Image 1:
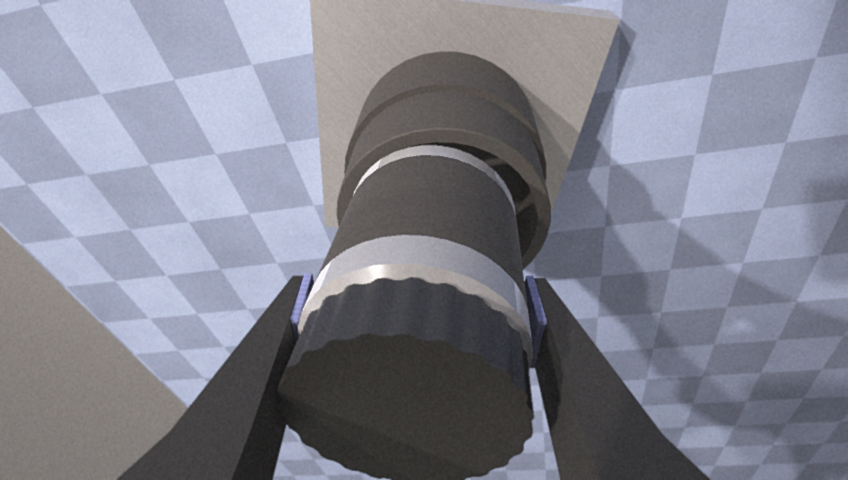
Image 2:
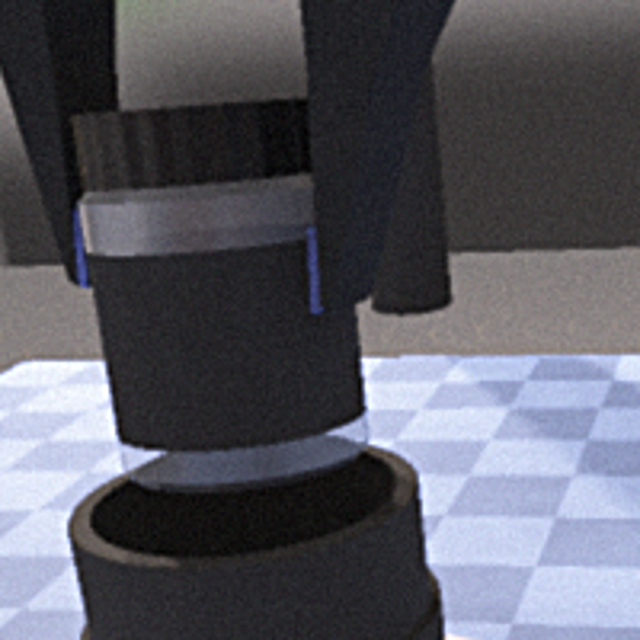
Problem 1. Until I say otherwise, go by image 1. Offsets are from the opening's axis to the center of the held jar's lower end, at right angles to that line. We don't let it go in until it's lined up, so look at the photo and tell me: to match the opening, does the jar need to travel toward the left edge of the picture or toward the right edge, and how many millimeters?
Toward the right edge, 2.8 mm

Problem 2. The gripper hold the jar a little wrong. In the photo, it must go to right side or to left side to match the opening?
Right side

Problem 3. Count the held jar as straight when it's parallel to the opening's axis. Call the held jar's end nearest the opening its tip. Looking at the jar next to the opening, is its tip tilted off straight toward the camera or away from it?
Its tip is tilted off away from the camera.

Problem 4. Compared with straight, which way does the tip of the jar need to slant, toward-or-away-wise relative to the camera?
Toward the camera

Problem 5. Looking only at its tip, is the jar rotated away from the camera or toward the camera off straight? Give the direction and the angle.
Away from the camera, 5°

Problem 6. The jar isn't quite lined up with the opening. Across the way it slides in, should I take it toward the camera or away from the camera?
away

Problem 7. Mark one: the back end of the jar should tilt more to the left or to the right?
right

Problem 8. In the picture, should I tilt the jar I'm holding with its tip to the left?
Yes

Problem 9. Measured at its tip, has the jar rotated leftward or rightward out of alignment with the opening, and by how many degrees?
Rightward, 2°
